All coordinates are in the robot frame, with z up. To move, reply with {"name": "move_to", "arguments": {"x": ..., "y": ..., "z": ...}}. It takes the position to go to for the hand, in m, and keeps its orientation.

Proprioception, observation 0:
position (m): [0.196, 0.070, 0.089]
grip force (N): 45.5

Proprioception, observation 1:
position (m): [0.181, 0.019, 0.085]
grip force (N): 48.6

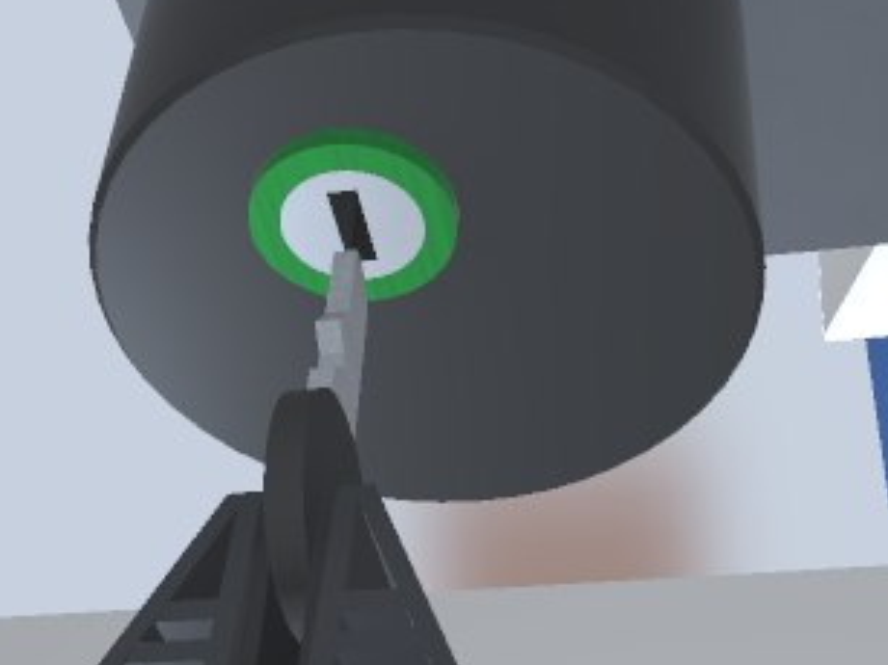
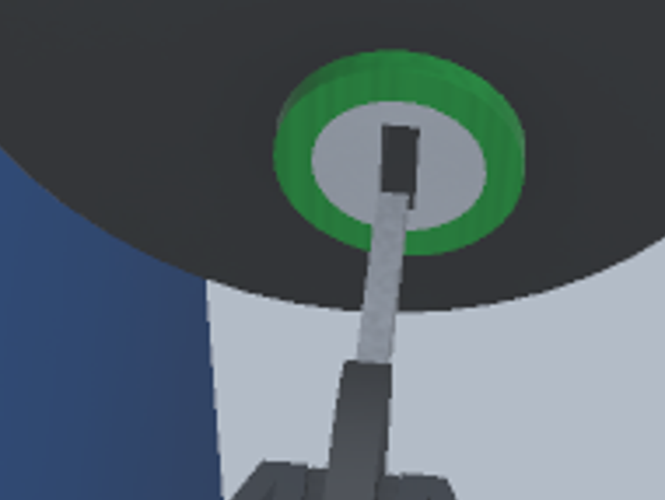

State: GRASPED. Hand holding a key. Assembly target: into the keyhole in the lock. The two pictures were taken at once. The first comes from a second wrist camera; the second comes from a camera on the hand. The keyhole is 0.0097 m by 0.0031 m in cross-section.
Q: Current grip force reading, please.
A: 48.6 N

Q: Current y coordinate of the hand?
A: 0.019 m

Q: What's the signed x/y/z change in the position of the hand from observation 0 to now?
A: [-0.015, -0.051, -0.004]

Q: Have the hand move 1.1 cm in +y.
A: {"name": "move_to", "arguments": {"x": 0.181, "y": 0.030, "z": 0.085}}
